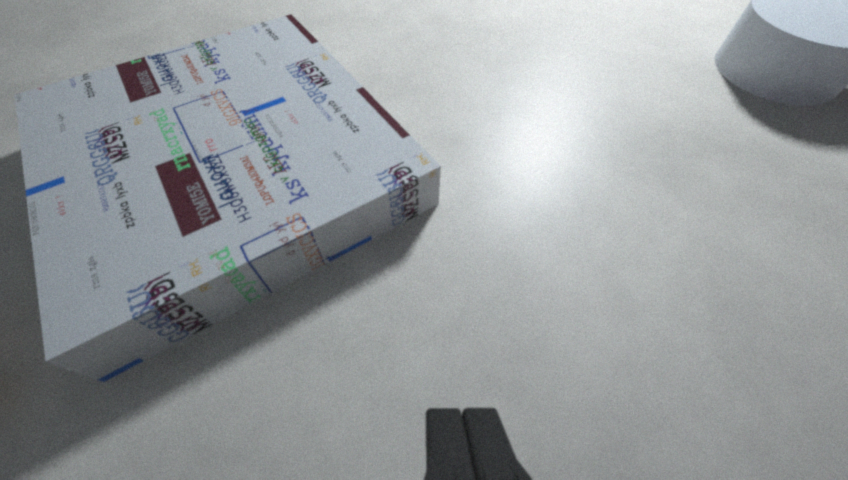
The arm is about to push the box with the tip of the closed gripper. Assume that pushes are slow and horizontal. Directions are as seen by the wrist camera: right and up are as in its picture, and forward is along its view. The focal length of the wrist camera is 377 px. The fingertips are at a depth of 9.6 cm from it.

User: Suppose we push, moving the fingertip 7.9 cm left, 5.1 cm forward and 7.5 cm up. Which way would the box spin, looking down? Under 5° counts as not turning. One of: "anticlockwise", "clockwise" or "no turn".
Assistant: no turn
